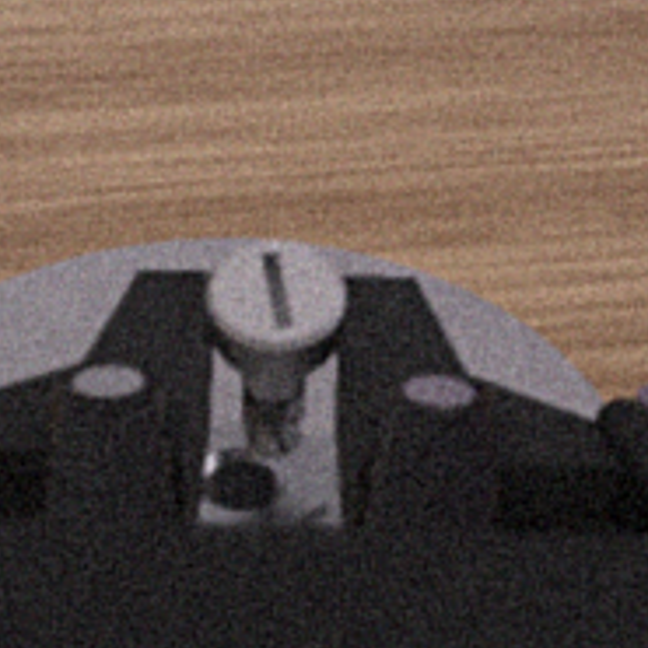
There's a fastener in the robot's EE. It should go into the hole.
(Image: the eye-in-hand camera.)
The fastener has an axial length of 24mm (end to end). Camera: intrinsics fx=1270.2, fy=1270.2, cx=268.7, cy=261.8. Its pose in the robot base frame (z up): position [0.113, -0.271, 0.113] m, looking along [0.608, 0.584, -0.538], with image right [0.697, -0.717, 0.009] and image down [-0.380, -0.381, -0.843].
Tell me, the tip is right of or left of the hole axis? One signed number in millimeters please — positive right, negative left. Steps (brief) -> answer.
Tip at (272, 433), hole at (241, 477)
Gap along the axis ≈ 5.2 mm
Pushed straight in, it lands at (272, 473)
Its miss has a component of 30.6 px right
Scale that way ≈ 10.06 px/mm
Offset = 30.6 / 10.06 = 3.0 mm
Answer: 3.0
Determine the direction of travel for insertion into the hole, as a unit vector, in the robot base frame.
[0.00, 0.00, -1.00]
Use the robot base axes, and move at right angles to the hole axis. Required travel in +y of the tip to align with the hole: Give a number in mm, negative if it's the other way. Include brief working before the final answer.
Move right ≈ -3.0 mm, along [0.70, -0.71, 0.00]
Move away from the camera ≈ -0.6 mm, along [0.71, 0.70, 0.00]
y: -3.0 × -0.71 + -0.6 × 0.7 = 1.7 mm
Answer: 1.7
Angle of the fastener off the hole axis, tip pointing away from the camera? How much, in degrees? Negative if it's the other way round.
20
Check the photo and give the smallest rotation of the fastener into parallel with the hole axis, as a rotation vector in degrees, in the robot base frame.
[-14, 14, 0]
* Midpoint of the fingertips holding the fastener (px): (274, 349)
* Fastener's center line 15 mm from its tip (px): (275, 348)
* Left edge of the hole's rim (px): (203, 477)
